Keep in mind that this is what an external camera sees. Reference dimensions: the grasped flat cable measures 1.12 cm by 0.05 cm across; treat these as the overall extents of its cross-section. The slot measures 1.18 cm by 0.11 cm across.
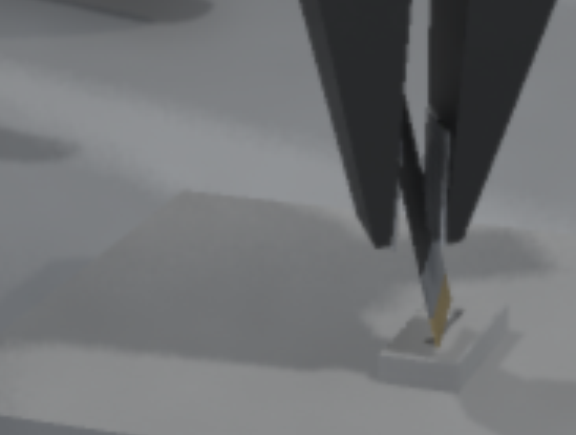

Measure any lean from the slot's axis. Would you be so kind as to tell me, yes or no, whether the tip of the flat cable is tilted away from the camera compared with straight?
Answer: Yes
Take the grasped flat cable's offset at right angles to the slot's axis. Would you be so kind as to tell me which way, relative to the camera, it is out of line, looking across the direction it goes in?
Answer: Toward the camera
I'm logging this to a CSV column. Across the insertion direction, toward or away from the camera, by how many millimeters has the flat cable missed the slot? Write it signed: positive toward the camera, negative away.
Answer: 5.1
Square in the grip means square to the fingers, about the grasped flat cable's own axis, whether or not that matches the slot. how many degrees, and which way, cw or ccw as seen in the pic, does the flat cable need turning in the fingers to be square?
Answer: 23° ccw
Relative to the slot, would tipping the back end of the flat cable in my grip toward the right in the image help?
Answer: Yes
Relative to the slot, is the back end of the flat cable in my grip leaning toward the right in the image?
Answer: No
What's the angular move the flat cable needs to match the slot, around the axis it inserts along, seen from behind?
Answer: 10 degrees clockwise
